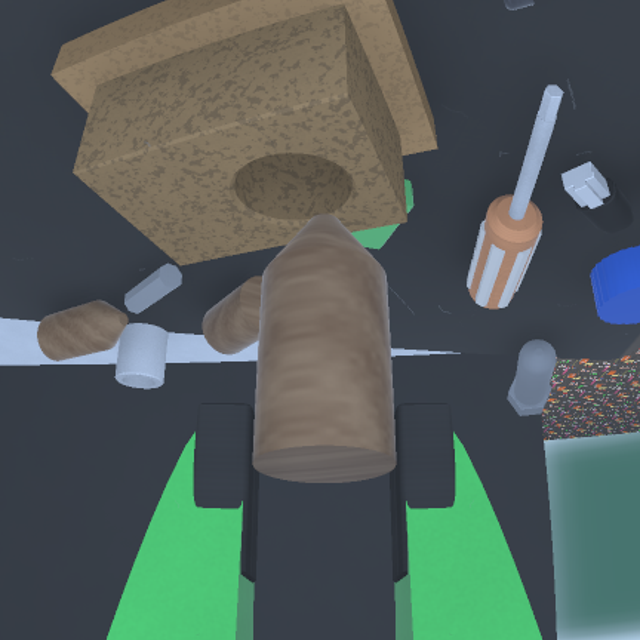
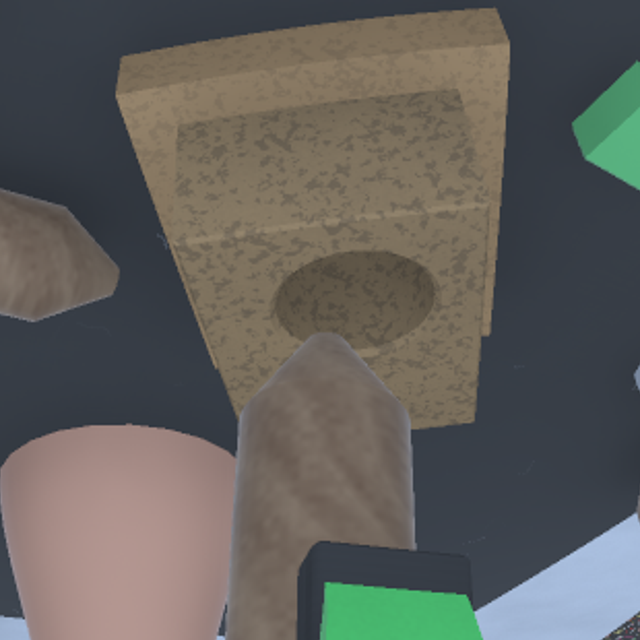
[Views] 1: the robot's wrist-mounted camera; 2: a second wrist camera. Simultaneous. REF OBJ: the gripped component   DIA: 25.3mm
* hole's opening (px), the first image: (293, 192)
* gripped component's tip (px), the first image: (324, 222)
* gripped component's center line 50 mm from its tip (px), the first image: (324, 449)
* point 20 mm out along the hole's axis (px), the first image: (291, 266)
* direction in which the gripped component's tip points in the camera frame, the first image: [0.00, -0.86, 0.50]
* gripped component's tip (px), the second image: (325, 344)
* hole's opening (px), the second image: (356, 308)
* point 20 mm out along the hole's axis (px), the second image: (368, 404)
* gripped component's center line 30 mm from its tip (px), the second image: (323, 517)
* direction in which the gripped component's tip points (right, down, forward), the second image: [0.00, -0.86, 0.50]
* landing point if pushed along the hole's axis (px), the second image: (319, 276)
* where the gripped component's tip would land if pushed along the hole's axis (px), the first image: (324, 171)
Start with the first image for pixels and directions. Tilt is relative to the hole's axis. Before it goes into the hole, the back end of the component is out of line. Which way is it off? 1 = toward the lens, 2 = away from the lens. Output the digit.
1
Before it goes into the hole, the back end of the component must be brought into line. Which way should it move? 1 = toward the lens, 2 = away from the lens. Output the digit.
2
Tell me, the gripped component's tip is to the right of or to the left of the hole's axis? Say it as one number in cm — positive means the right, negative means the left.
0.72
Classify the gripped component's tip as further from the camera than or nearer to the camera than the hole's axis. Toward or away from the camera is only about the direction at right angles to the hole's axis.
nearer
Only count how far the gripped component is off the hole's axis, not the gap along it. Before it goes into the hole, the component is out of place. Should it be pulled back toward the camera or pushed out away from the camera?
Pushed out
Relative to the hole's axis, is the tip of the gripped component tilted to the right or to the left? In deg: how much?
right, 0.3°
